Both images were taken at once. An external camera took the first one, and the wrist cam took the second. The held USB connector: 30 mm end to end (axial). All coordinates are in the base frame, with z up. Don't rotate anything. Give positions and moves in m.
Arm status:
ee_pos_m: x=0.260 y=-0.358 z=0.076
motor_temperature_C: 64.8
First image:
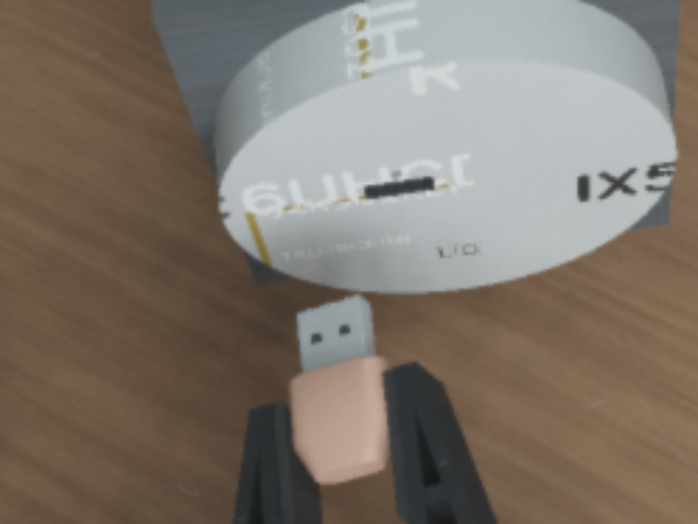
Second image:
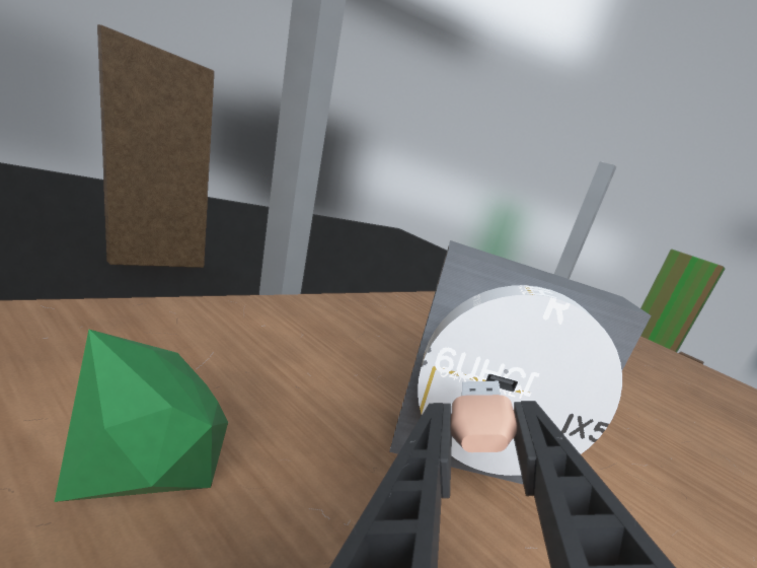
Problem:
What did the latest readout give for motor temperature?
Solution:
64.8 C
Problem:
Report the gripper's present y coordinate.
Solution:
-0.358
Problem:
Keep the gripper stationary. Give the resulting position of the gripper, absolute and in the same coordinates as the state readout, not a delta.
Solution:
x=0.260 y=-0.358 z=0.076
